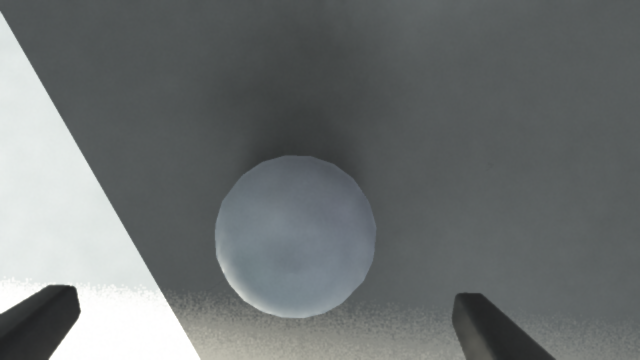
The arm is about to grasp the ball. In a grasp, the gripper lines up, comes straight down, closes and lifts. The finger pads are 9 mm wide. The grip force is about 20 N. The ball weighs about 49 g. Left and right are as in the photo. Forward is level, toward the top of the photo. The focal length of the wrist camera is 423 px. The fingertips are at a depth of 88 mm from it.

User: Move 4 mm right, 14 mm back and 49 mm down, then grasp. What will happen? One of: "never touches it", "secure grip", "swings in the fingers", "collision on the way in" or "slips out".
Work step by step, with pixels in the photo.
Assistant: Open fingertips: (180, 242) and (417, 246)
Their height above the table: 33 mm
Way in: clear.
The fingers overlap it by 21 mm from their tips.
Width at the pads: 51 mm
Once gripped, the pads press on it about 10° from head-on.
Weight: about 49 g
Center of mass: (296, 234), 1 mm horizontally from the middle of where it's gripped
The pads can hold that.
Answer: secure grip
